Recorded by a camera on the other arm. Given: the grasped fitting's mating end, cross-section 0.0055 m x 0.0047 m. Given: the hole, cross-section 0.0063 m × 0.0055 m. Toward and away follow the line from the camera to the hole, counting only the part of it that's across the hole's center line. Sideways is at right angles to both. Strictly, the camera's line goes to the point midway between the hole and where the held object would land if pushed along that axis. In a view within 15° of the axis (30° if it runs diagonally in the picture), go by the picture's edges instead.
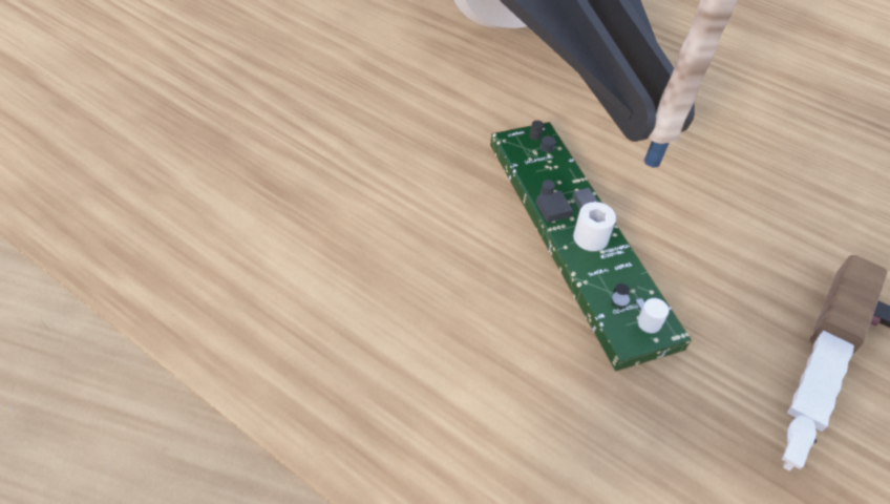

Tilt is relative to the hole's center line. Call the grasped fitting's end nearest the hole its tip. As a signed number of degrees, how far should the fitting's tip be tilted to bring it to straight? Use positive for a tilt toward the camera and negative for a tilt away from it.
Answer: -15°
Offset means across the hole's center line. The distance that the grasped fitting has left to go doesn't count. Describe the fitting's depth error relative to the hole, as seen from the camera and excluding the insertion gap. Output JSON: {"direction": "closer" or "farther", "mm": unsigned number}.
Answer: {"direction": "farther", "mm": 22}
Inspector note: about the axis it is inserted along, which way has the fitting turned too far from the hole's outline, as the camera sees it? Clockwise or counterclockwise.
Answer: counterclockwise
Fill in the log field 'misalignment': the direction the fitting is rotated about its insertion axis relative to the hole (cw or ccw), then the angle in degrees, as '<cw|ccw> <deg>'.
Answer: ccw 8
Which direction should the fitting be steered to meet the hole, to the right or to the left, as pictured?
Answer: It should be steered to the left.
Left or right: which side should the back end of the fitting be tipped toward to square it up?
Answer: Left
